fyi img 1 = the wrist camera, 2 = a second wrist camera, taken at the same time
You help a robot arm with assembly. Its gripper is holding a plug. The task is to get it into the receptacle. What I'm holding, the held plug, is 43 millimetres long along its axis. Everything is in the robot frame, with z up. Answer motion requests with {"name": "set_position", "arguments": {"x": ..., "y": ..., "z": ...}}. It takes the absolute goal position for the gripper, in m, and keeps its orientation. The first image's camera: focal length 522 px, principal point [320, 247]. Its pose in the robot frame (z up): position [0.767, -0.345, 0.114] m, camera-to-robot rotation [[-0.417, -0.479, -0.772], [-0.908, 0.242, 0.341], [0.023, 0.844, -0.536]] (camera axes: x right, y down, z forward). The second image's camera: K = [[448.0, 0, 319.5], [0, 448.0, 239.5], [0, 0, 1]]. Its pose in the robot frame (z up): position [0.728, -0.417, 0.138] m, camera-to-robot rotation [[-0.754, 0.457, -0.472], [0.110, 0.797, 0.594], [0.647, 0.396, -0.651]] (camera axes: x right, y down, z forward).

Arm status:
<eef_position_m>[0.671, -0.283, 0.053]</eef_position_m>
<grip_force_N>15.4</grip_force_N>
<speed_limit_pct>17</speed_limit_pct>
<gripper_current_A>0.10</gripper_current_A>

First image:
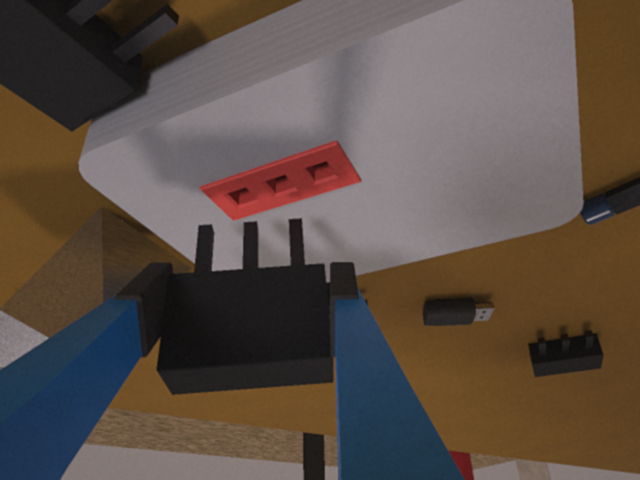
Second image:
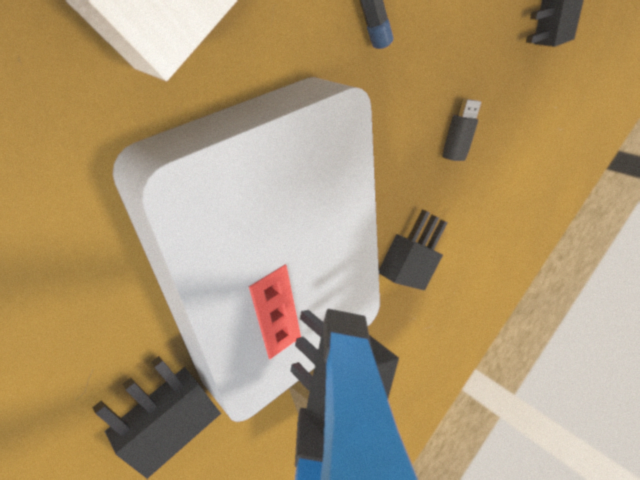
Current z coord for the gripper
0.053 m
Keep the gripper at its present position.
{"name": "set_position", "arguments": {"x": 0.671, "y": -0.283, "z": 0.053}}
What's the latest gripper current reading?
0.10 A
